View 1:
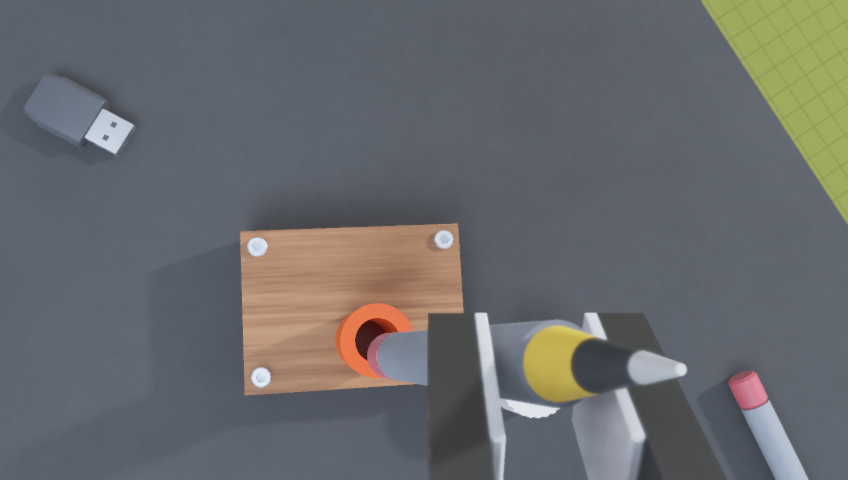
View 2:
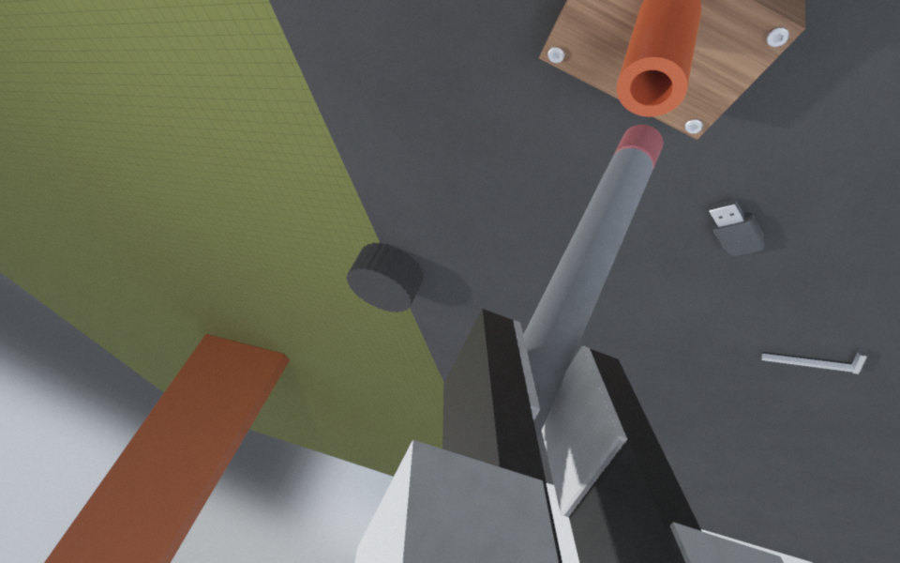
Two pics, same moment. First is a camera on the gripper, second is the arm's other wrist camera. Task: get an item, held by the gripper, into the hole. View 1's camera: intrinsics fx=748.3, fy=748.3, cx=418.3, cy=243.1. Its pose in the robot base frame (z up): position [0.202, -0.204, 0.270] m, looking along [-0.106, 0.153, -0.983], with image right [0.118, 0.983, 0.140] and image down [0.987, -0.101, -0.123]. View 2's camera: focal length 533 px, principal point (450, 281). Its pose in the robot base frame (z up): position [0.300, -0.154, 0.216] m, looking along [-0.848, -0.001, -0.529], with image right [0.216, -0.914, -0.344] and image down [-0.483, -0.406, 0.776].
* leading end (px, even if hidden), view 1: (388, 355)
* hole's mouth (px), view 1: (377, 340)
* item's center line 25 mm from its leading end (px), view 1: (416, 356)
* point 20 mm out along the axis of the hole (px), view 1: (384, 340)
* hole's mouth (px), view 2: (651, 88)
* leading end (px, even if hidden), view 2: (643, 139)
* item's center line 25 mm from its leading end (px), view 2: (616, 198)
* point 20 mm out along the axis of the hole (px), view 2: (640, 129)
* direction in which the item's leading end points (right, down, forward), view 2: [0.46, -0.72, 0.53]
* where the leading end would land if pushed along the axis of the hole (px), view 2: (657, 79)
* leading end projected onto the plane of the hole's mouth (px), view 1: (378, 353)
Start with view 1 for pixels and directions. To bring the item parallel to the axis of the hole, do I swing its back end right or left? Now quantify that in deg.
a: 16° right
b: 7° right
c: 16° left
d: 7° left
d
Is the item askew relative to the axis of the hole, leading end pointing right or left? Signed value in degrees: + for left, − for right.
7
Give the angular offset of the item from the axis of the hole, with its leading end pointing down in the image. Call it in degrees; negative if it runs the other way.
1
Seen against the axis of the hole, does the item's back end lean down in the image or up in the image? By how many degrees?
up, 1°
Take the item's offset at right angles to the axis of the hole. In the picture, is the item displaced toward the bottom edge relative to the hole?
Yes
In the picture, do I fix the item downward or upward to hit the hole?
Fix it upward in the picture.
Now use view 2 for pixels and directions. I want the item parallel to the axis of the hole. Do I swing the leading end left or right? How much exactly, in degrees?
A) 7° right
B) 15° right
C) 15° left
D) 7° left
D
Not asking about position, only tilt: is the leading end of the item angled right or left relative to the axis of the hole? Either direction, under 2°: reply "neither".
right
